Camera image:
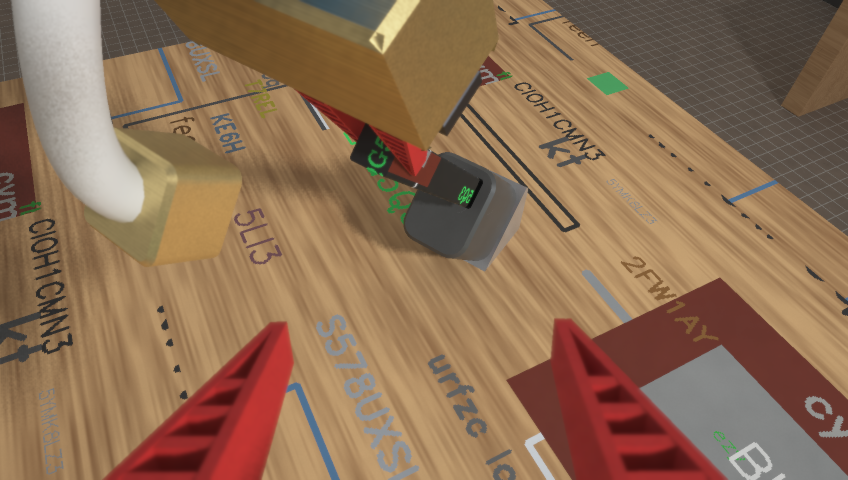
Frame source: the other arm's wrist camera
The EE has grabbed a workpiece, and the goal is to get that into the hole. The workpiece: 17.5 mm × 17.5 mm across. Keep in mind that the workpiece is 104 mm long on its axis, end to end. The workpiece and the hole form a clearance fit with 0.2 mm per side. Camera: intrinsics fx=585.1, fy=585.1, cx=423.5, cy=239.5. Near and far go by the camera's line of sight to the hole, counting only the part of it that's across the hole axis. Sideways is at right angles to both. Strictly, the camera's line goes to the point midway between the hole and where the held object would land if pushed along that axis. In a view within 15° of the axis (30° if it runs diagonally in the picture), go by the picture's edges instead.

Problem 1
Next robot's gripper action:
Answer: It's lined up and straight, so slide it straight in.
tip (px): [459, 186]
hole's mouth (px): [463, 188]
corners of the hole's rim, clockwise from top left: [456, 167], [484, 180], [469, 209], [442, 196]
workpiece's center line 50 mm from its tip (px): [427, 171]
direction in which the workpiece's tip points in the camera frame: [0.36, 0.06, 0.93]
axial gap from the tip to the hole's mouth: 7.2 mm
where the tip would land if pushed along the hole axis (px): [463, 188]
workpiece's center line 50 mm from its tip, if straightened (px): [426, 171]
